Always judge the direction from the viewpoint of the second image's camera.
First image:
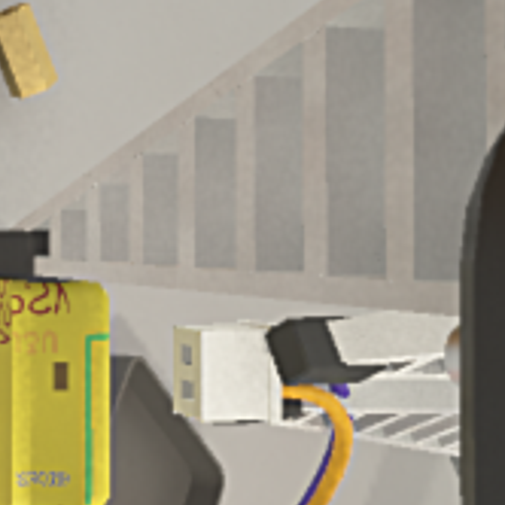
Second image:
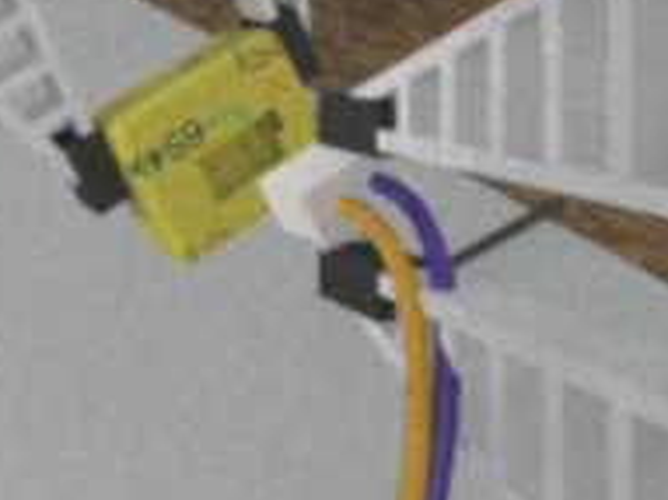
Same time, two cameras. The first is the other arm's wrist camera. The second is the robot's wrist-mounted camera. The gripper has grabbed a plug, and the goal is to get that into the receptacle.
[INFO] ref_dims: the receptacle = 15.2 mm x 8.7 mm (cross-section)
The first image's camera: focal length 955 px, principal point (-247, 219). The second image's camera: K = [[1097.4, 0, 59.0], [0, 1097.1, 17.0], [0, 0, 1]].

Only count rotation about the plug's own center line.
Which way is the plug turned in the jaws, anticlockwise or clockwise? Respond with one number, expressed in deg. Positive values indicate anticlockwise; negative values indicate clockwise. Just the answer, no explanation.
+28.8
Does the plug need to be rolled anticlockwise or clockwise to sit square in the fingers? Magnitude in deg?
28.8 degrees clockwise
